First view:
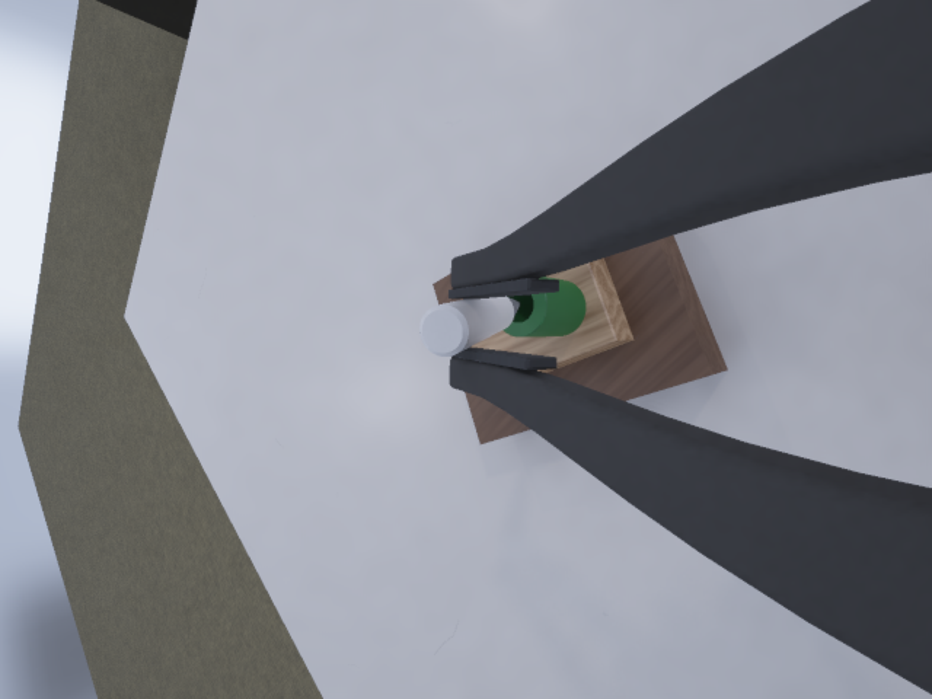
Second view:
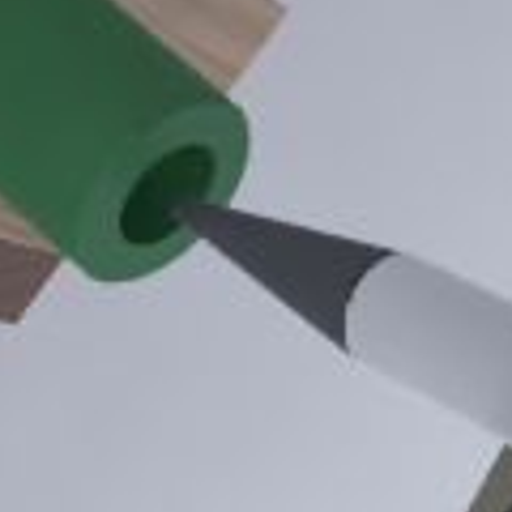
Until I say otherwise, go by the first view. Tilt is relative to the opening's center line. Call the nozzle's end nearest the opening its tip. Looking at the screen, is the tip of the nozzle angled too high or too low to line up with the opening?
Too high
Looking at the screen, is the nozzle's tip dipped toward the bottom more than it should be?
No
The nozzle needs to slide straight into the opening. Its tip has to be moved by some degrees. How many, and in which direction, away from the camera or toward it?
21 degrees, toward the camera.
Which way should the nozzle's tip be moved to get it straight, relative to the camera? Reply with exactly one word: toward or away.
toward
